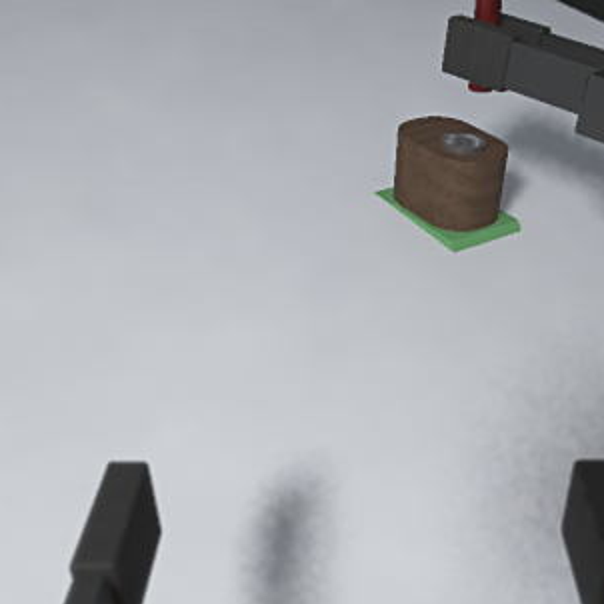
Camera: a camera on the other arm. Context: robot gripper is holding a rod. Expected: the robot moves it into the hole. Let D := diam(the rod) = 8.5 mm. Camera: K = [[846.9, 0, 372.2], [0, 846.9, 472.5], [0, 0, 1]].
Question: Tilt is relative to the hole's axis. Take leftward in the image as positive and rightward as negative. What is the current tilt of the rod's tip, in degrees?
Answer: -2.4°
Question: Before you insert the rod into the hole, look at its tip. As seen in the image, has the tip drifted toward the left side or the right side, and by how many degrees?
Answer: The right side, 2.4 degrees
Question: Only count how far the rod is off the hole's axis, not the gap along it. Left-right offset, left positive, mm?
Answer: -3.8 mm
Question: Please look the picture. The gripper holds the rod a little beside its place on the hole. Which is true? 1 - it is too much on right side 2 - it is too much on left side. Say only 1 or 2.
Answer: 1
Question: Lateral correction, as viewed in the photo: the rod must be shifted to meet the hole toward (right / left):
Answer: Left
